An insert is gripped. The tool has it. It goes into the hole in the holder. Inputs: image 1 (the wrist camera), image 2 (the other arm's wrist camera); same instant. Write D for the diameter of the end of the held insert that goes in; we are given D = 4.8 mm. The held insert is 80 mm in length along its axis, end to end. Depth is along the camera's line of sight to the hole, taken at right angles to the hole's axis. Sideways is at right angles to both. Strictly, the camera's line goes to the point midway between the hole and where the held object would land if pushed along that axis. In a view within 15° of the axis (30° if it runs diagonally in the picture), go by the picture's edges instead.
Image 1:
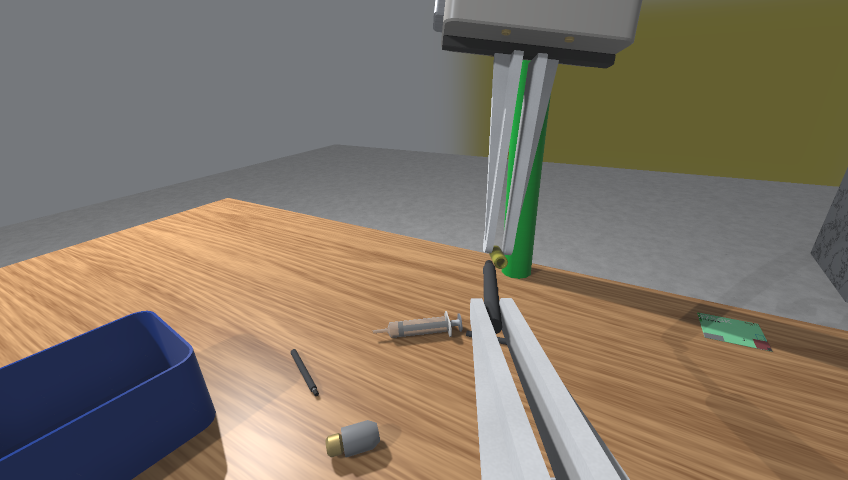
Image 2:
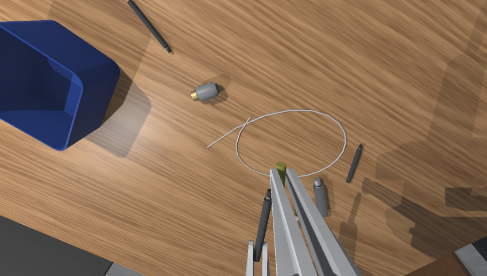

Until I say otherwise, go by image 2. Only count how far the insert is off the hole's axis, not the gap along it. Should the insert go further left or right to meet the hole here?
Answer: right

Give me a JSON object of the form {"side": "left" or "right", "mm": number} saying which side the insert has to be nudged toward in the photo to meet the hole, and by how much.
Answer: {"side": "right", "mm": 7}

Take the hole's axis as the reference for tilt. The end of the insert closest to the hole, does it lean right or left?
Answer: It leans right.

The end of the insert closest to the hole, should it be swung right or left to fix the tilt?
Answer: It should be swung left.

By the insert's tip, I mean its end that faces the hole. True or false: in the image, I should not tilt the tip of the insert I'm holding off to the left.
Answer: False
